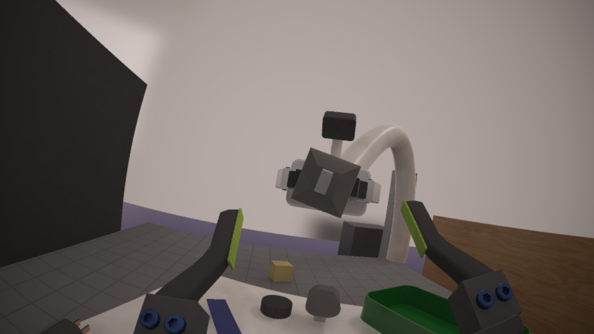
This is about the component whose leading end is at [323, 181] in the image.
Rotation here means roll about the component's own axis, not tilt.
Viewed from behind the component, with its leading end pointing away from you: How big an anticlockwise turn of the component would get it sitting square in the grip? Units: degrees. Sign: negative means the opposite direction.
-13

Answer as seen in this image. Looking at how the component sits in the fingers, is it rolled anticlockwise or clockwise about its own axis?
Clockwise

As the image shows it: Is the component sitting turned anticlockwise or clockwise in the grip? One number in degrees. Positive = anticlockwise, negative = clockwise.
-13

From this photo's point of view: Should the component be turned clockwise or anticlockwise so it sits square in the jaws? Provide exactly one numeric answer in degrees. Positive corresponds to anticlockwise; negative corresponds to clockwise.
13
